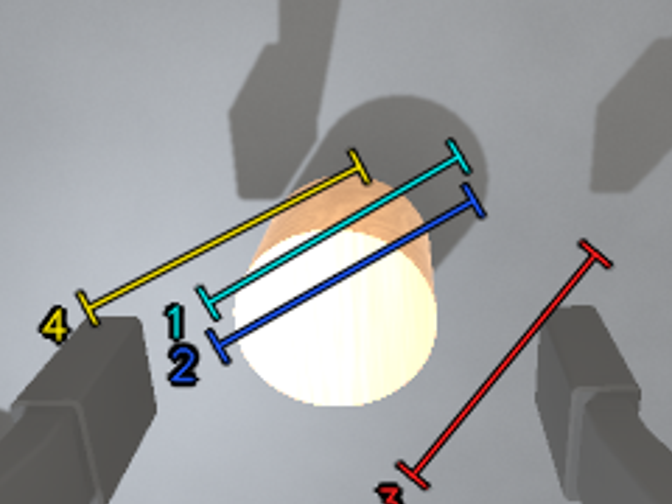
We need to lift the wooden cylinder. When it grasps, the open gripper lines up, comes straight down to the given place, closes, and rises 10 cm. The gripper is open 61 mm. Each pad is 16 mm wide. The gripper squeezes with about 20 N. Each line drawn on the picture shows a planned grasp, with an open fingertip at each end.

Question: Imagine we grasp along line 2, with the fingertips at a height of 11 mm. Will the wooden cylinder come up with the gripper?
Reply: Yes
